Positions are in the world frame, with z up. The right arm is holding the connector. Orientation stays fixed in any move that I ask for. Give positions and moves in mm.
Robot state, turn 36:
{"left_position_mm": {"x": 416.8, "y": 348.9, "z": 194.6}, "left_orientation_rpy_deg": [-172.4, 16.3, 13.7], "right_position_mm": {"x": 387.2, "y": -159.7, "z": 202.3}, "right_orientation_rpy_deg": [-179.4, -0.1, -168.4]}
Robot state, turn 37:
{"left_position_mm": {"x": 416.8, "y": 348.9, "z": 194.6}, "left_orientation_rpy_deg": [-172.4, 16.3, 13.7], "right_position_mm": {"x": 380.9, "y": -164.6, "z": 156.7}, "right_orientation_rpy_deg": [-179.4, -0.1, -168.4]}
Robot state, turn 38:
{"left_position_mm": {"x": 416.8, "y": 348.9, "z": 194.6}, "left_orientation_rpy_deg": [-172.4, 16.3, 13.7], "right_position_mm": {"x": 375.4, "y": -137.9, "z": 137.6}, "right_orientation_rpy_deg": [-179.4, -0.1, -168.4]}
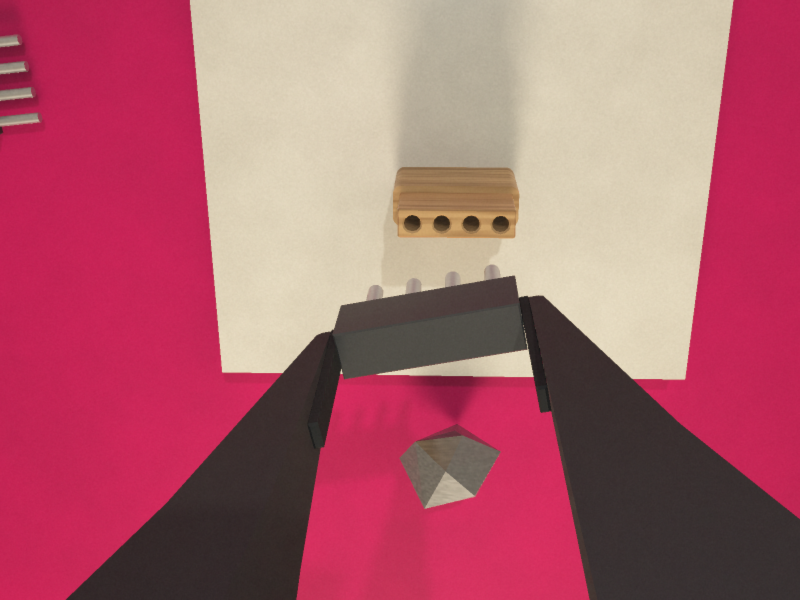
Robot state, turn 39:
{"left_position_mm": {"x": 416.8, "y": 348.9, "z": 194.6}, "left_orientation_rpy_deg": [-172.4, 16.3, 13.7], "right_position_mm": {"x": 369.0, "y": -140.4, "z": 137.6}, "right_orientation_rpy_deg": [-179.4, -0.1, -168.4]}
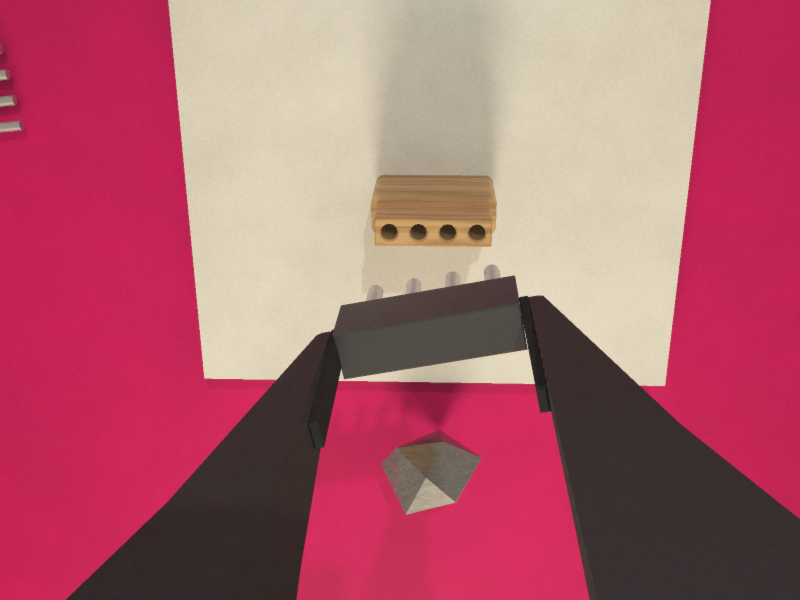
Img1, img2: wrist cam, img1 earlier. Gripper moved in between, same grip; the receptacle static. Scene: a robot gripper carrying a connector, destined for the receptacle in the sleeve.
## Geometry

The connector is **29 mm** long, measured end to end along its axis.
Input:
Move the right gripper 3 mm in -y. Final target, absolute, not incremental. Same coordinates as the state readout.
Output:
{"x": 369.0, "y": -143.4, "z": 137.6}

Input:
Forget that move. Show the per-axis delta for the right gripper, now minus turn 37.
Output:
{"x": -11.9, "y": 24.2, "z": -19.1}

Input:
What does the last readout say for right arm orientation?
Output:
[-179.4, -0.1, -168.4]
